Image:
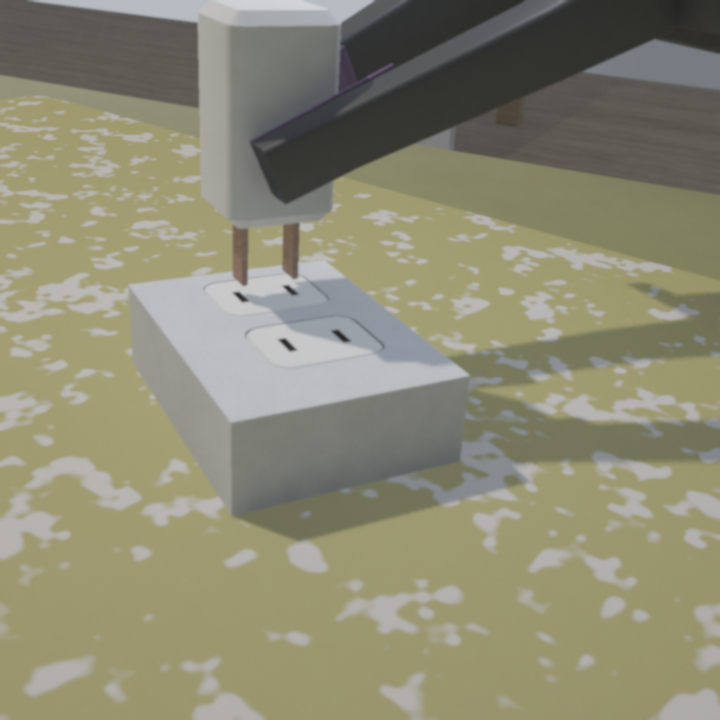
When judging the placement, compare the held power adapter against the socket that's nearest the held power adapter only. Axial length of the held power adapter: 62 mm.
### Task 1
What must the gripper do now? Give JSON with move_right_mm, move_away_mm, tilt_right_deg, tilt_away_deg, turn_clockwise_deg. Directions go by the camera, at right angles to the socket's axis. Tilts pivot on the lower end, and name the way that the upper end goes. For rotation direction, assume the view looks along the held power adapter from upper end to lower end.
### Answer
{"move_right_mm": 0.2, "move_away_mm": -0.2, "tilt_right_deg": 0, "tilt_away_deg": 0, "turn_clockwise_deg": 0}

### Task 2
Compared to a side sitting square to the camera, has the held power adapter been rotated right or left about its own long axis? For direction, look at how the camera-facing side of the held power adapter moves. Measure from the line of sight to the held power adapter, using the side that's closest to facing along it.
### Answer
right
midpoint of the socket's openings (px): (265,293)
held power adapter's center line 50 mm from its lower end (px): (268,61)
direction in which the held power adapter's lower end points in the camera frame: [-0.06, 0.89, 0.45]
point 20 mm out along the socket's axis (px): (266,213)
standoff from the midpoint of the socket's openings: 3.7 mm
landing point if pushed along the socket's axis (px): (265,293)
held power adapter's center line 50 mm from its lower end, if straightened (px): (268,61)
